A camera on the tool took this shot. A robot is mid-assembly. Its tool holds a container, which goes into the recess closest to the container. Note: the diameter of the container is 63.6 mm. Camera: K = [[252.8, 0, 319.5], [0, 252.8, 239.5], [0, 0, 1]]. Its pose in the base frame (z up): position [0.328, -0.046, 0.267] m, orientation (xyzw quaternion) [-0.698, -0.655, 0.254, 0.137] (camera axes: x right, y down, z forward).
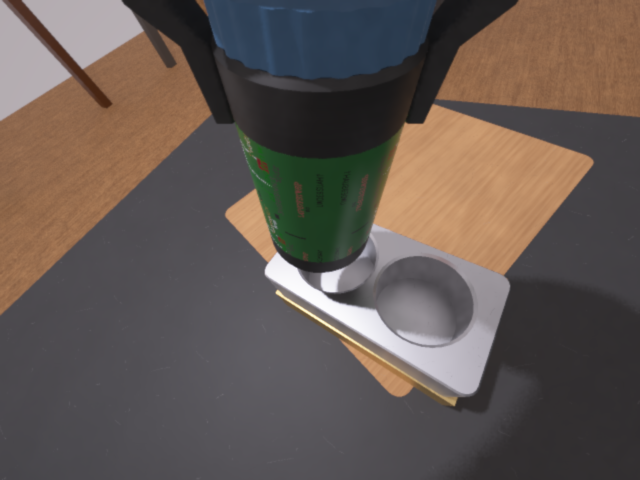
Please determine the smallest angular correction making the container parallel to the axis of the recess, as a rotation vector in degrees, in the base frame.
[10, -1, 0]
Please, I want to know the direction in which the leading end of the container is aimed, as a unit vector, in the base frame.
[-0.02, -0.18, -0.98]
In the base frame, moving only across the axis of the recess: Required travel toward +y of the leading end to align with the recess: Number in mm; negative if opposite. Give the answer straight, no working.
5.2
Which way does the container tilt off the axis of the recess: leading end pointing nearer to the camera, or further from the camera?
Further
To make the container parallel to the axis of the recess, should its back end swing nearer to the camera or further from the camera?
Further
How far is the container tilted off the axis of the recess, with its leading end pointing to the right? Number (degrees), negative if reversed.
-10
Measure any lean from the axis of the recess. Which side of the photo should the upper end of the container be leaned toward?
The left.
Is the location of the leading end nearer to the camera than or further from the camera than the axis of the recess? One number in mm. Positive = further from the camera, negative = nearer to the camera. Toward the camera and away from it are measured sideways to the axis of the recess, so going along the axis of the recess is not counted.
-6.3
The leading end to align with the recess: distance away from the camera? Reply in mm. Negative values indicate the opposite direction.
6.3
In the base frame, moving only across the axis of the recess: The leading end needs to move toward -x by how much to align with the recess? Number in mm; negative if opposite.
7.5
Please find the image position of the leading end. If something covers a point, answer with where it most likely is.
[319, 229]
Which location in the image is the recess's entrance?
[336, 253]
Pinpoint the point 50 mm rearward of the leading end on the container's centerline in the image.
[319, 173]
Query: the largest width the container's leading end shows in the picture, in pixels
90 px
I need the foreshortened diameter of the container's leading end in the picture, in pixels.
75 px
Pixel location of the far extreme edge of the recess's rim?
[327, 223]
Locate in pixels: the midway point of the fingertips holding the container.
[320, 113]
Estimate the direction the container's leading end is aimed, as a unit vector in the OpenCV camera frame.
[0.00, 0.52, 0.86]
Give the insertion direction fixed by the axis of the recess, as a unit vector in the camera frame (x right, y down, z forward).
[0.18, 0.52, 0.83]
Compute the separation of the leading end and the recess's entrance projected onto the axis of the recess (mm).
47.2 mm
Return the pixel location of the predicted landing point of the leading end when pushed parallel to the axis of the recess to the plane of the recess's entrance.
[330, 262]
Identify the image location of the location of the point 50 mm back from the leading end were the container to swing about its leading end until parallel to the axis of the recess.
[302, 173]
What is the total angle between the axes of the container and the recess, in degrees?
10°
